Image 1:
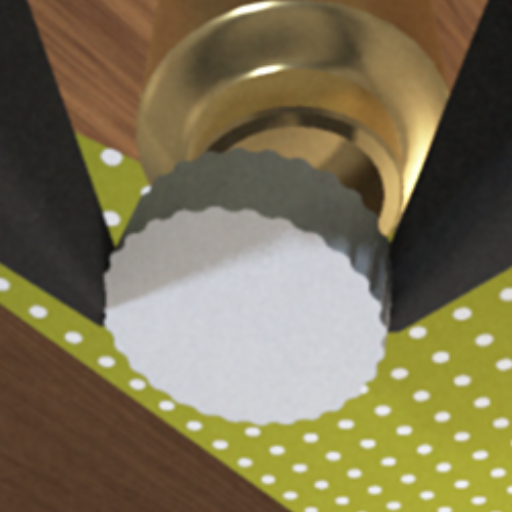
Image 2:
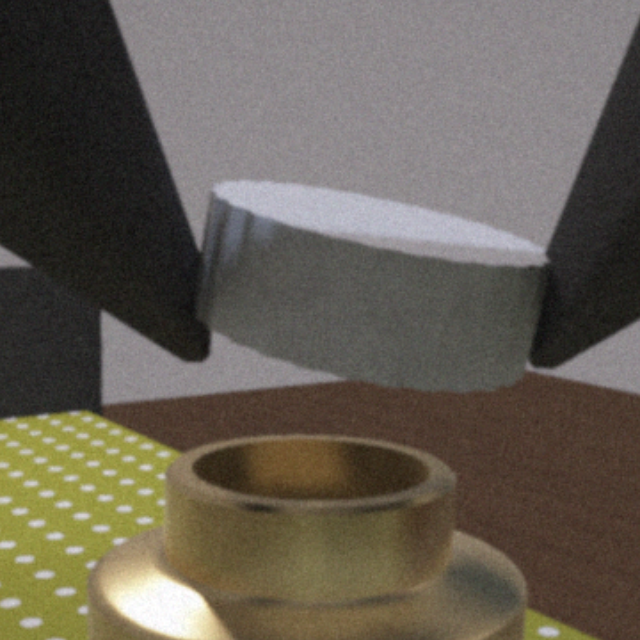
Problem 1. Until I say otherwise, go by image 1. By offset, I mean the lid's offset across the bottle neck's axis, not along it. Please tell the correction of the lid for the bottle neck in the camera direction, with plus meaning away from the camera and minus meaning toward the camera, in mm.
+3 mm
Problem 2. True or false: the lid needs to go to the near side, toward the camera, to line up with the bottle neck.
False
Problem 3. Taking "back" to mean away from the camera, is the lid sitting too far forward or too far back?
too far forward
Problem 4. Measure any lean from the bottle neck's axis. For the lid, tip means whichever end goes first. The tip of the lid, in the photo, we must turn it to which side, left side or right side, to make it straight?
left
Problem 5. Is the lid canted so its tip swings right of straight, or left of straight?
Right
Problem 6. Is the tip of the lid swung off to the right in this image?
Yes.
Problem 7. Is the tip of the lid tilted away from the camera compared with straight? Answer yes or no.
yes
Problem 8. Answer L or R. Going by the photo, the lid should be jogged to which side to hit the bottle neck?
R
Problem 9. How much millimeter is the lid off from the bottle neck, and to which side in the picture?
7 mm to the left
